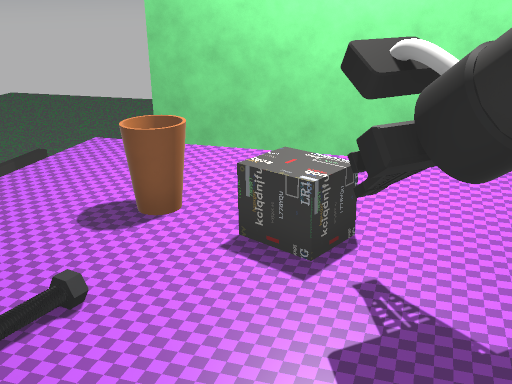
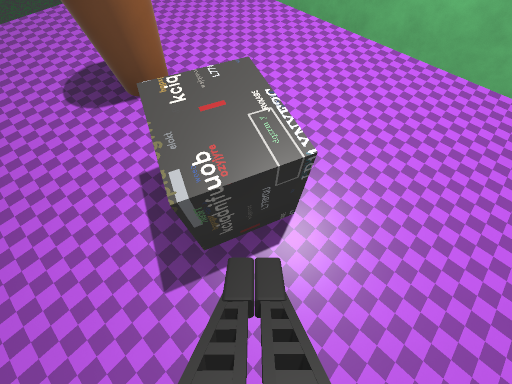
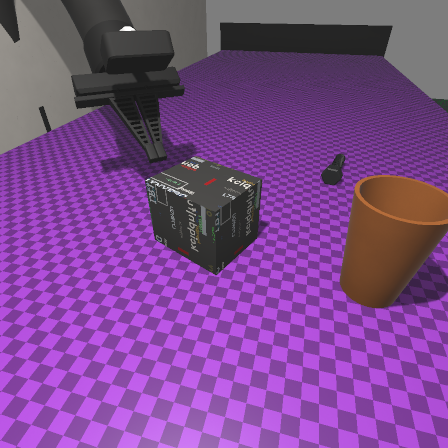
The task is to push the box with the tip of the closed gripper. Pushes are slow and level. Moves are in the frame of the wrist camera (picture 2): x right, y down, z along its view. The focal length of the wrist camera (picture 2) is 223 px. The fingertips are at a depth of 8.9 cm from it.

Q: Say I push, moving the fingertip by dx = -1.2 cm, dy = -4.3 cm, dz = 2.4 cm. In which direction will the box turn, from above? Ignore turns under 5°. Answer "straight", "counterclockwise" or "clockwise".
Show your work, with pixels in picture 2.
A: The push goes from (254, 266) to (231, 164).
In picture 2, it goes mostly up.
The center of mass is at (225, 157). Projected to the push's height, it's at (219, 123).
The push's line passes through the center of mass.
Pushing up, through the center of mass, slides it with almost no turn.
Answer: straight

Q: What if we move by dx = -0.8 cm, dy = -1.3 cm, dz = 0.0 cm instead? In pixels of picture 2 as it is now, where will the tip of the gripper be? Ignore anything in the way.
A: (233, 234)

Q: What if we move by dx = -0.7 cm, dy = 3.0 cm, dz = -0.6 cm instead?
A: (235, 352)

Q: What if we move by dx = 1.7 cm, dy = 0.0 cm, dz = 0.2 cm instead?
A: (296, 264)

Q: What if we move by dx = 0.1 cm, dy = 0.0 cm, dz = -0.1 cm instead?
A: (255, 266)

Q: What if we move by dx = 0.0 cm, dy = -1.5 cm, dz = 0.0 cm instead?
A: (254, 228)

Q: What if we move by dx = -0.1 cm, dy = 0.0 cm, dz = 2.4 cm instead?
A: (253, 250)

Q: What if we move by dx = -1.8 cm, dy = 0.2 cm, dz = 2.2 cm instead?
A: (218, 256)
